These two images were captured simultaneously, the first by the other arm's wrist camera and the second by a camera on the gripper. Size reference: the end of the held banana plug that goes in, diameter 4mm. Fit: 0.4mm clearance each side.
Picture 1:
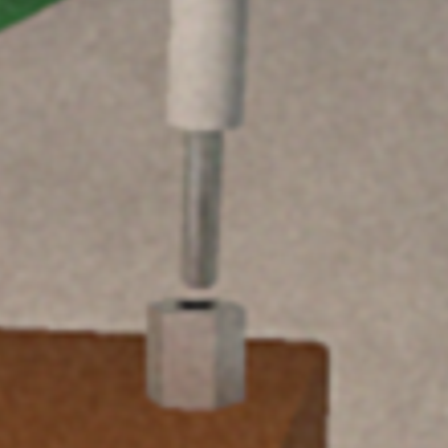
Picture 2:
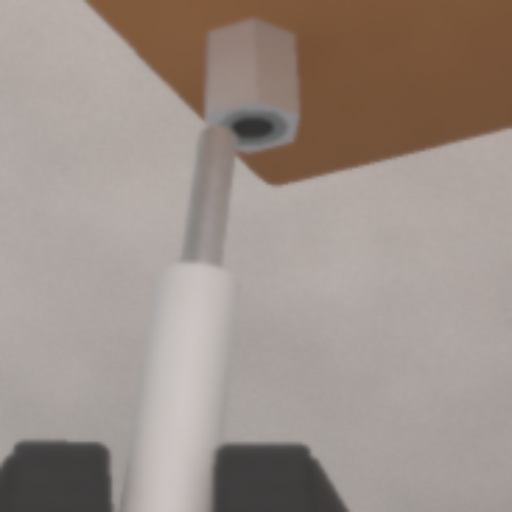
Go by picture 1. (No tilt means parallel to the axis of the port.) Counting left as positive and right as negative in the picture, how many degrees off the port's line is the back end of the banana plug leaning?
-2°
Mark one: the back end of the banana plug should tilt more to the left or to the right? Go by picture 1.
left
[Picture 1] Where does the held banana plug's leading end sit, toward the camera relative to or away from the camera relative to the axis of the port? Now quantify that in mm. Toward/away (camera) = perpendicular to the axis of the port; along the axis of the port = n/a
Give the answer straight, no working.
6.0 mm toward
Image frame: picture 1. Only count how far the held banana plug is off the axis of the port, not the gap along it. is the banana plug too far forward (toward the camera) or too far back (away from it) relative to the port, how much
too far forward, 6.0 mm
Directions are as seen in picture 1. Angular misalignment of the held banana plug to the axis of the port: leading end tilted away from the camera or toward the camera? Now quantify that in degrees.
9 degrees away
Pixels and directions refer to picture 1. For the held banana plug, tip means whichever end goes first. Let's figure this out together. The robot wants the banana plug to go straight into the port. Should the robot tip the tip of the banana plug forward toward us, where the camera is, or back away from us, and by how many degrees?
Forward toward us, 9 degrees.
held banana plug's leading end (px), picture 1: [198, 285]
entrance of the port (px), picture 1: [196, 305]
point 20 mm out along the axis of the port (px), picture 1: [197, 126]
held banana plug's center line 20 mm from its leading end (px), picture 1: [206, 103]
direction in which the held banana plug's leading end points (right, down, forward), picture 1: [-0.05, 0.93, 0.37]
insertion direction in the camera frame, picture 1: [-0.01, 0.98, 0.22]
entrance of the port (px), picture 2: [252, 127]
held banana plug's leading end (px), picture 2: [218, 133]
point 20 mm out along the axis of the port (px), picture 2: [257, 299]
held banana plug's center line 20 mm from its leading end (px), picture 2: [195, 302]
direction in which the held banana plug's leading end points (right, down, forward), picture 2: [0.12, -0.74, 0.66]
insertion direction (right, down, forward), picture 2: [0.00, -0.82, 0.57]
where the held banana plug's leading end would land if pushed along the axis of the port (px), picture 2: [218, 105]
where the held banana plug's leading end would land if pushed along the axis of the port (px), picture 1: [198, 316]
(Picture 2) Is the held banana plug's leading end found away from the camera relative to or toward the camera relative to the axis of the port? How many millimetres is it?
4.8 mm toward
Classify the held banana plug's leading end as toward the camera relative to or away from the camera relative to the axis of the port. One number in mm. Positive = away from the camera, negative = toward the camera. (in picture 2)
-4.8
